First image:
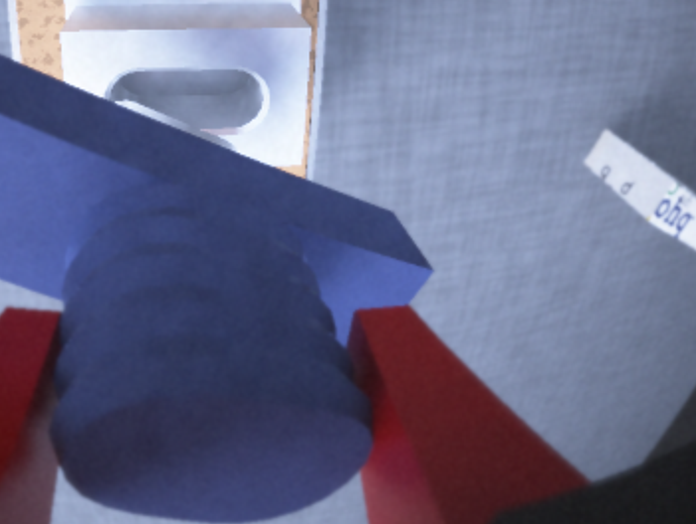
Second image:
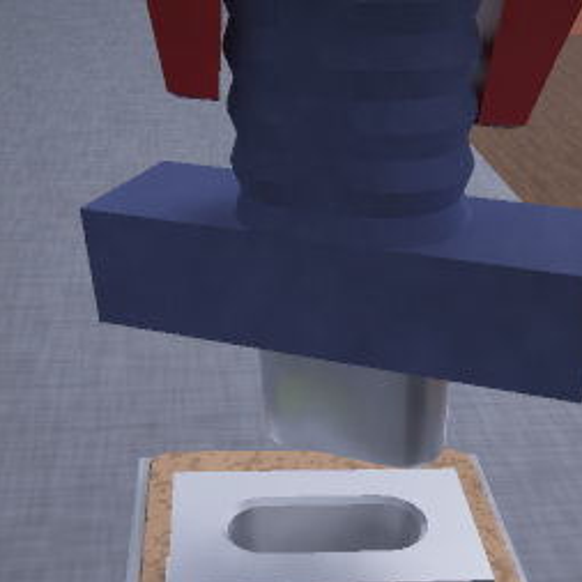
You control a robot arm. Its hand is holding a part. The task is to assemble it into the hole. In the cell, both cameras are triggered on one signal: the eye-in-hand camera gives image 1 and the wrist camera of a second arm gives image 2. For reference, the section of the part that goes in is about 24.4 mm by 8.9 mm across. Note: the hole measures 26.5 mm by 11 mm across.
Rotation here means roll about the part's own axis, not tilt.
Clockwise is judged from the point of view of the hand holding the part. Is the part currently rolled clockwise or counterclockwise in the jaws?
Clockwise
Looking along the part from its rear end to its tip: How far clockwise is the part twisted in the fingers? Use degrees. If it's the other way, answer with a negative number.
+27
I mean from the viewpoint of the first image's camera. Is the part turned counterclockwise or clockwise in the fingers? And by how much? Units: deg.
Clockwise, 27°
